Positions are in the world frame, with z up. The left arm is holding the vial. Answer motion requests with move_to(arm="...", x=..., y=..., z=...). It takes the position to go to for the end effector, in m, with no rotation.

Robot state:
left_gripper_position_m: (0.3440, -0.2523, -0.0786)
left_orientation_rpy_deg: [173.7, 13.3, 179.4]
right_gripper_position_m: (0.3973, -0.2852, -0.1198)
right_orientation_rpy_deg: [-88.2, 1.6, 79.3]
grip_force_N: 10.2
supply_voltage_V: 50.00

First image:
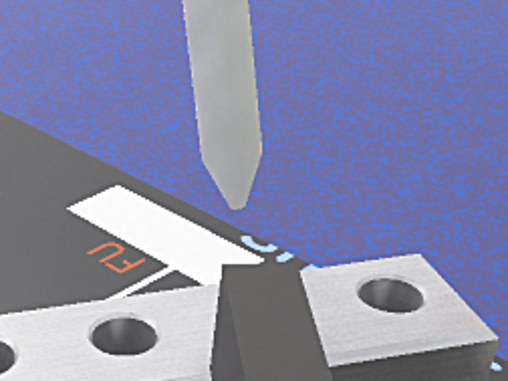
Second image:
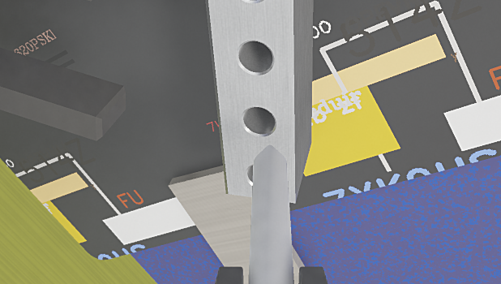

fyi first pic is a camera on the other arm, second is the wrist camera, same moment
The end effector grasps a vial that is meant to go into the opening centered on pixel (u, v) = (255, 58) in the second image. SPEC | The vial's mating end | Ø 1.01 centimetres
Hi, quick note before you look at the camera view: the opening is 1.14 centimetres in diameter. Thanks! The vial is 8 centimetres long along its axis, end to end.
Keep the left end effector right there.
move_to(arm="left", x=0.3440, y=-0.2523, z=-0.0786)
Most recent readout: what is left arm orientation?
[173.7, 13.3, 179.4]
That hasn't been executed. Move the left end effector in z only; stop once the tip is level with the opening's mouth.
move_to(arm="left", x=0.3440, y=-0.2523, z=-0.0959)
